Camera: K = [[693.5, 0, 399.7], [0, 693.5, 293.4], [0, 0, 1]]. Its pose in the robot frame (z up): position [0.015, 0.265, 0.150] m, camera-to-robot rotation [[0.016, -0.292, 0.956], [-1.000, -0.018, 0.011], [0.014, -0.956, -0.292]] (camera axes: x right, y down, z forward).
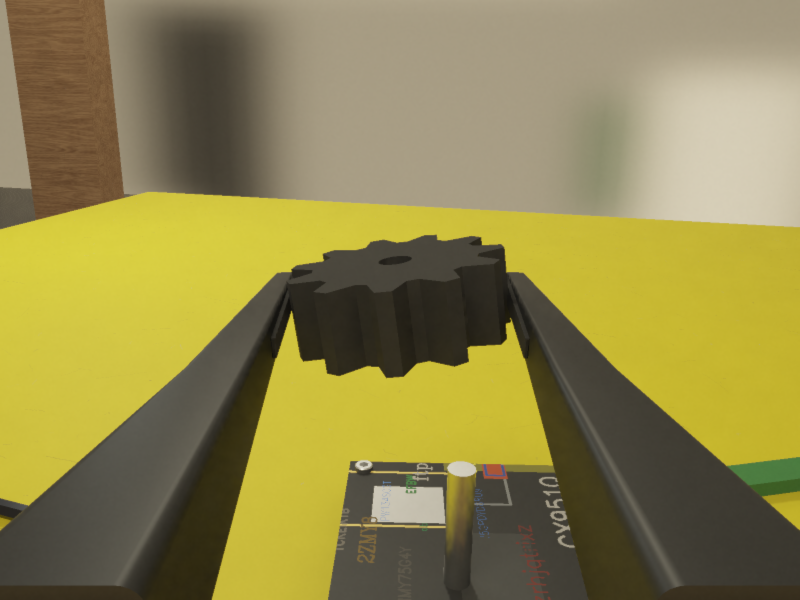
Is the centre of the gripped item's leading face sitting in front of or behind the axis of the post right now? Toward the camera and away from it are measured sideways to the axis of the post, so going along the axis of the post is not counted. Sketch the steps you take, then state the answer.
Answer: Lower end at [404, 334], post at [461, 468]
Gap along the axis ≈ 39.8 mm
Pushed straight on, it lands at [402, 474]
Its miss has a component of 8.5 px toward the viewer
Scale that way ≈ 1.99 px/mm
Offset = 8.5 / 1.99 = 4.3 mm
=> In front
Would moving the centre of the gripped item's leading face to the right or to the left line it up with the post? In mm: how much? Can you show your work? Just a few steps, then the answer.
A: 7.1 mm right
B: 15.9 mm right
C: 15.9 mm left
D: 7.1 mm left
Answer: Lower end at [404, 334], post at [461, 468]
Gap along the axis ≈ 39.8 mm
Pushed straight on, it lands at [402, 474]
Its miss has a component of 59.2 px to the left
Scale that way ≈ 3.72 px/mm
Offset = 59.2 / 3.72 = 15.9 mm
=> B
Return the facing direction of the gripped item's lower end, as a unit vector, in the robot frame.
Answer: [-0.01, -0.14, -0.99]
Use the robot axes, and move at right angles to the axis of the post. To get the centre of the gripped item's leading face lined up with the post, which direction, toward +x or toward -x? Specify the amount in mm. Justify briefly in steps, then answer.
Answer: Move to the right ≈ 15.9 mm, along [-0.05, -1.00, 0.00]
Move away from the viewer ≈ 4.3 mm, along [1.00, -0.05, 0.00]
x: 15.9 × -0.05 + 4.3 × 1.0 = 3.5 mm
=> +x, 3.5 mm
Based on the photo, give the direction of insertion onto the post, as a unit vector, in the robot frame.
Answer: [0.00, 0.00, -1.00]
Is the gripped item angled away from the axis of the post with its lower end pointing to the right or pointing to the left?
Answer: Right
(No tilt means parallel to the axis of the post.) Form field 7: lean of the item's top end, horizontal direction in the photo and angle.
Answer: Left, 8°
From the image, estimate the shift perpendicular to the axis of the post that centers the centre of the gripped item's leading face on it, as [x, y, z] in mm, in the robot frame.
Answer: [3.5, -16.1, 0.0]
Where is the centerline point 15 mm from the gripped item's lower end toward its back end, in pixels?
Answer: [397, 277]
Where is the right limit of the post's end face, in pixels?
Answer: [476, 469]
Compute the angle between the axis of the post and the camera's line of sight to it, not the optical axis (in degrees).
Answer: 59°
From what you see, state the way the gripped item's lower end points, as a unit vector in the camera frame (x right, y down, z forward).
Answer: [0.13, 0.95, 0.28]
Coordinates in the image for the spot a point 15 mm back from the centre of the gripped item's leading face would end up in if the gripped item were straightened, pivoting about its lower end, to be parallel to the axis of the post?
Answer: [405, 276]
